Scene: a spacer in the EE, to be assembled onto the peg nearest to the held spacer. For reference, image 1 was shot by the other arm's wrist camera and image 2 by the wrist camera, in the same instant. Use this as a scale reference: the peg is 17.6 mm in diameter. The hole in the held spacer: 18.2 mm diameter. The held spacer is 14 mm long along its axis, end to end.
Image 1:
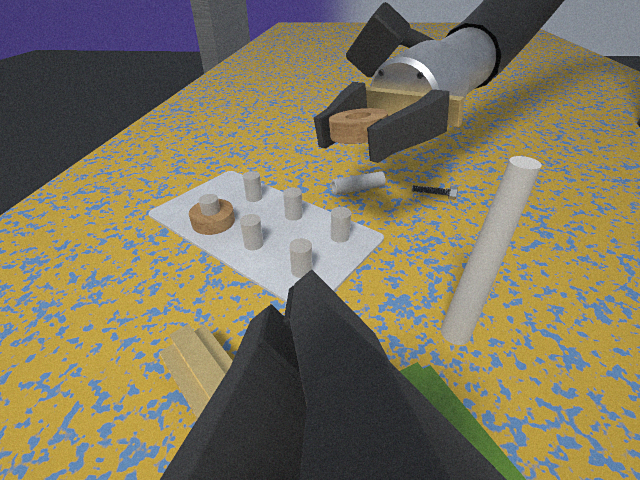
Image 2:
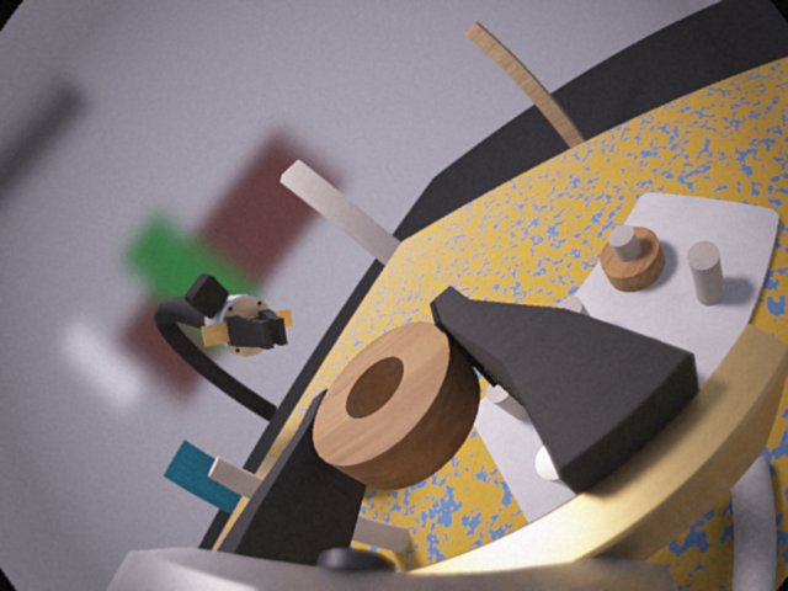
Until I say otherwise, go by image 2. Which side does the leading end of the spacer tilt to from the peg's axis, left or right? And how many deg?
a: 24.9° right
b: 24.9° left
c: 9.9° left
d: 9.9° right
c
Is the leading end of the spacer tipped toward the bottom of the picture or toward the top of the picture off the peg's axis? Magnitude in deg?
Down, 0.8°
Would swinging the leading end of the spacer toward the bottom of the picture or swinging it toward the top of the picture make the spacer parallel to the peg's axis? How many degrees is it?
Up, 0.8°
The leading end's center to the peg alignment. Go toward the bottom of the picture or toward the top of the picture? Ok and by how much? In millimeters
Up, 4.9 mm
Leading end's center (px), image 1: (359, 134)
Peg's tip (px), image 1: (341, 212)
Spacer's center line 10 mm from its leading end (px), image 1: (358, 121)
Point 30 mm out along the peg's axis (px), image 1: (342, 182)
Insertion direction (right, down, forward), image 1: [0.02, 0.78, 0.63]
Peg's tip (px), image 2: (554, 459)
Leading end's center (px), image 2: (408, 416)
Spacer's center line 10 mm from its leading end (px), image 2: (383, 395)
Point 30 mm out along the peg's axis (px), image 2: (518, 437)
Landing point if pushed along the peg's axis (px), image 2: (538, 480)
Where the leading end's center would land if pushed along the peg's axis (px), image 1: (352, 215)
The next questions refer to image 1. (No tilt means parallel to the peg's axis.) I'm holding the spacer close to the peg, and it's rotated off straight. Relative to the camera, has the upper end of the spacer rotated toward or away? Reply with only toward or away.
away
